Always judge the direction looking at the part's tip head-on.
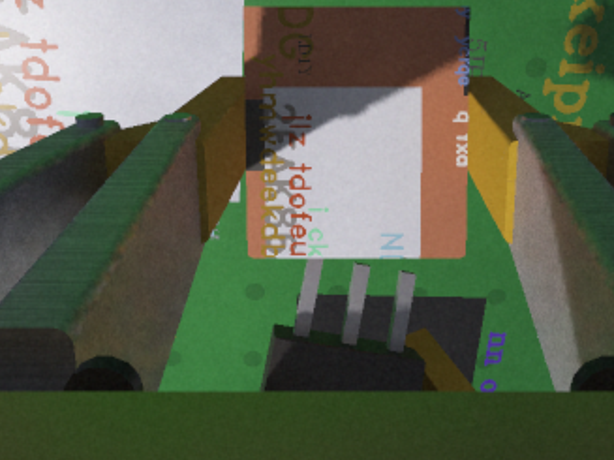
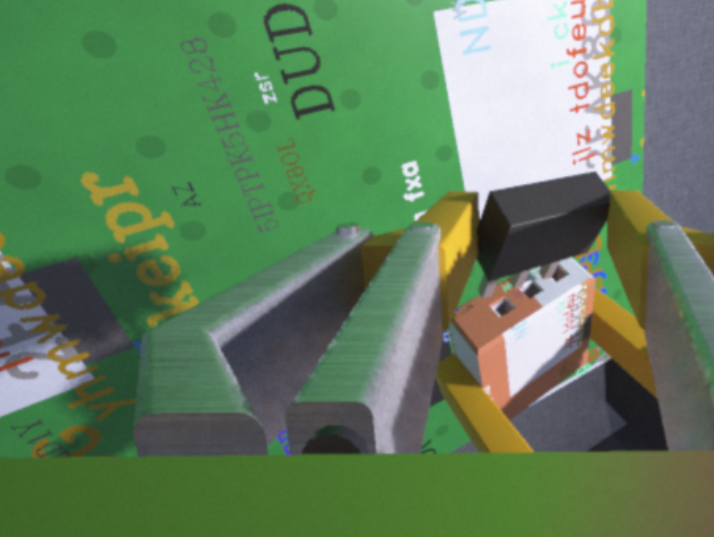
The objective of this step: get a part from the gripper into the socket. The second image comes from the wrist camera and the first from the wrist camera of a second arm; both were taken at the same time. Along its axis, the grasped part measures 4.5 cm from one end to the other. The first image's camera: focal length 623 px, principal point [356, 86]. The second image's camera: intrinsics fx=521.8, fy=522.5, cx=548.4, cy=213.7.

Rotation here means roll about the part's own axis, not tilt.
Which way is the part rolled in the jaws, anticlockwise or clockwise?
Clockwise
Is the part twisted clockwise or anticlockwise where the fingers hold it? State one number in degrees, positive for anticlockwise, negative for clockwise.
-29
